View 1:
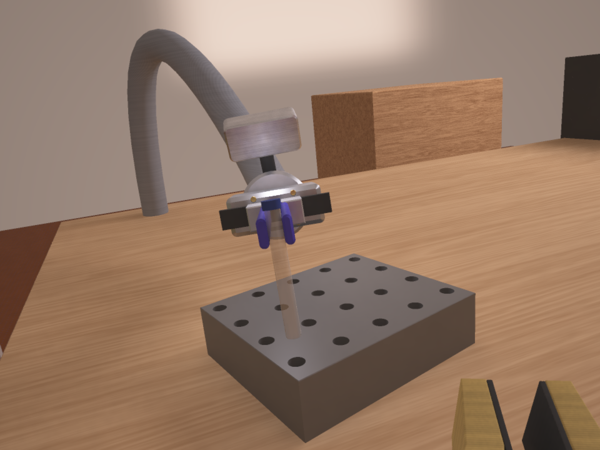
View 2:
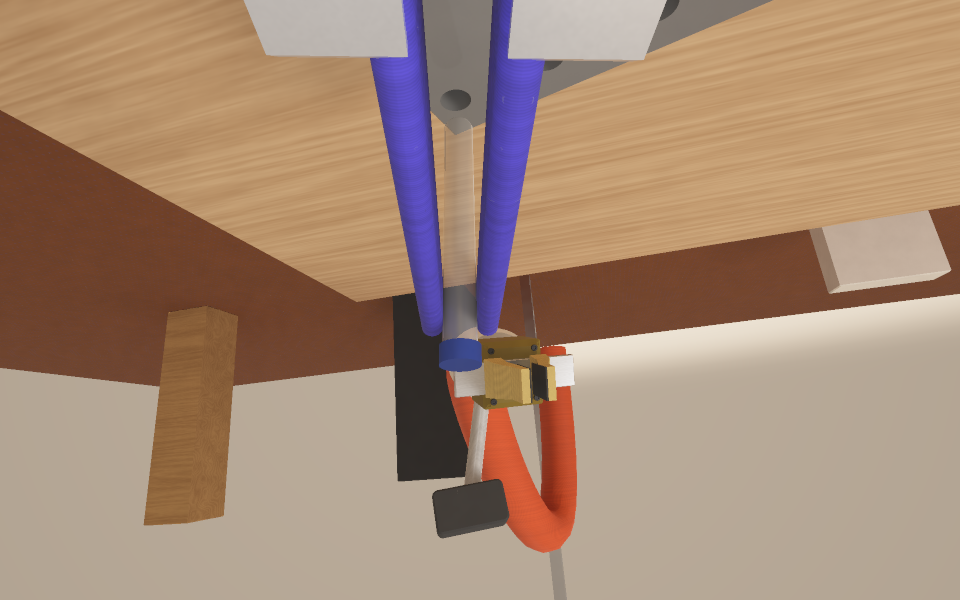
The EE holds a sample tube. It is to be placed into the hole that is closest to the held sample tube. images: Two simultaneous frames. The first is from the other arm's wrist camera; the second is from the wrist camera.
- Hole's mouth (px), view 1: (296, 361)
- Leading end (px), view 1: (293, 336)
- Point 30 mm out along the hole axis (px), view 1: (291, 317)
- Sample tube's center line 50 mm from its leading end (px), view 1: (280, 258)
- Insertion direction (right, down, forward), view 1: [0.10, 0.95, 0.28]
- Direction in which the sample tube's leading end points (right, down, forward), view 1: [0.16, 0.98, 0.14]
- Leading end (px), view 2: (458, 126)
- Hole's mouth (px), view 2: (455, 100)
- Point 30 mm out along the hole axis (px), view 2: (461, 173)
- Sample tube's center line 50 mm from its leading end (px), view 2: (459, 251)
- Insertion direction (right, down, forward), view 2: [-0.08, -0.95, 0.29]
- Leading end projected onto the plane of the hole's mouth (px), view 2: (455, 91)
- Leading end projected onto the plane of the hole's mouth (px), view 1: (296, 357)
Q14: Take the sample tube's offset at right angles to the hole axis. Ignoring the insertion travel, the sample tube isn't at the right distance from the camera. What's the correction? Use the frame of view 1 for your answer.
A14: Bring it closer to the camera.
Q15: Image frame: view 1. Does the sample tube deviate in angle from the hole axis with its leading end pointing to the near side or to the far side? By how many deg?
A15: Near side, 8°
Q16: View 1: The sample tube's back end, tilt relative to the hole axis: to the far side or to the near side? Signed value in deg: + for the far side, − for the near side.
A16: 8
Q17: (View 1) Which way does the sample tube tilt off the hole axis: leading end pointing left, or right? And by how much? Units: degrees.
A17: Right, 3°
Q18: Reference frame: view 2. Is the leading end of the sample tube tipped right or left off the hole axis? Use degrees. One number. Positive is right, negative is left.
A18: 3
